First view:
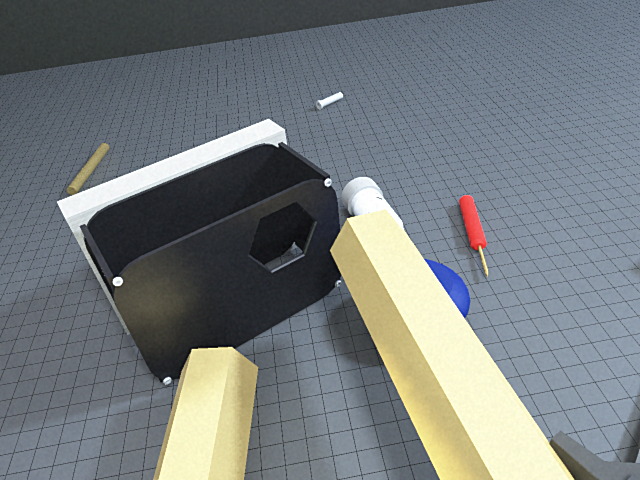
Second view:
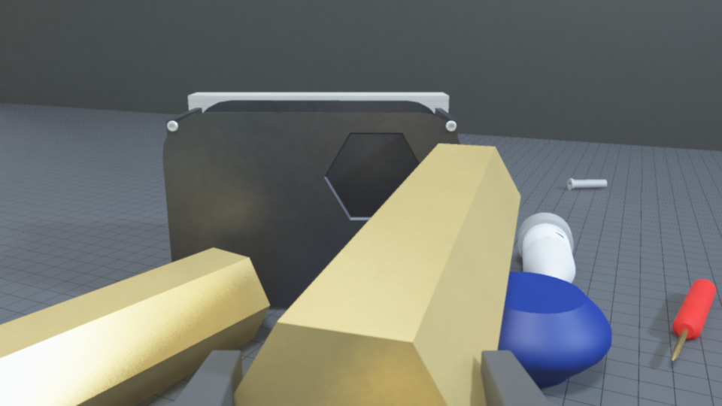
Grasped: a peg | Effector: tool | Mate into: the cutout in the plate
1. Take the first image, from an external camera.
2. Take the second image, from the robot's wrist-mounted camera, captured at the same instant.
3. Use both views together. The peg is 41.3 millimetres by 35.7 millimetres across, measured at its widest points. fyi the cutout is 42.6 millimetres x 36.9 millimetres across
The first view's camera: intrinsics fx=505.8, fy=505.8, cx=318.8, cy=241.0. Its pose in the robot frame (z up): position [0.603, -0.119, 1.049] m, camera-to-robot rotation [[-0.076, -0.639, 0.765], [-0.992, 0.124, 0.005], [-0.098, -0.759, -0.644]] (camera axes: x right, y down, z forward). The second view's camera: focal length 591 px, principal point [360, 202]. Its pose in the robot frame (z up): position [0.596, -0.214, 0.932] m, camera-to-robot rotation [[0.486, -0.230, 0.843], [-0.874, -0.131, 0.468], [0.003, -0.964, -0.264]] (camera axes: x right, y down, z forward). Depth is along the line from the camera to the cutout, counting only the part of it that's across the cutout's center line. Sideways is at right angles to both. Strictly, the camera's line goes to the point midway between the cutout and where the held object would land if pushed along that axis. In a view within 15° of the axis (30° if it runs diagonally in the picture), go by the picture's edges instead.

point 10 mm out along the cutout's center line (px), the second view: [376, 182]
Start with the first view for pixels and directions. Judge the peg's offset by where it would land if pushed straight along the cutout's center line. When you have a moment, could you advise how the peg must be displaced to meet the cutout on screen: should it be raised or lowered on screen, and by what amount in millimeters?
Lowered, 28.2 mm
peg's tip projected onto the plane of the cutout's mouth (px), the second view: [450, 173]
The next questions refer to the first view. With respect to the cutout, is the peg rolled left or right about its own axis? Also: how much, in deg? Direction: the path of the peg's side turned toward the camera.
0°
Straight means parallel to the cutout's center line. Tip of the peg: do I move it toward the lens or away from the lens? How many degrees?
Toward the lens, 8°
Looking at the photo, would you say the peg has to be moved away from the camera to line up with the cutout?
No
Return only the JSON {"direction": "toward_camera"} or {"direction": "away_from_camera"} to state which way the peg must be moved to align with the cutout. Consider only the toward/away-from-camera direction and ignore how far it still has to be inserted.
{"direction": "toward_camera"}
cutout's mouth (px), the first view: [283, 238]
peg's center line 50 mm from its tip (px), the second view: [442, 235]
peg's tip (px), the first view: [367, 240]
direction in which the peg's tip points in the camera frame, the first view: [-0.29, -0.62, 0.73]
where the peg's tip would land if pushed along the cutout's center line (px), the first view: [331, 211]
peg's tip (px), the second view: [464, 191]
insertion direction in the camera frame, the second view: [-0.02, -0.26, 0.96]
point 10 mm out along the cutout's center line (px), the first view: [293, 247]
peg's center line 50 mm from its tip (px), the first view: [407, 308]
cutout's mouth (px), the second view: [375, 177]
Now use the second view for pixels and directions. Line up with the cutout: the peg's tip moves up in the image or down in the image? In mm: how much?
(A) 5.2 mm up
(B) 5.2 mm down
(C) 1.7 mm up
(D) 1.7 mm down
D
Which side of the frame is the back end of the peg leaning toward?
Left
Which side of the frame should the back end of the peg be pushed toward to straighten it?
Right
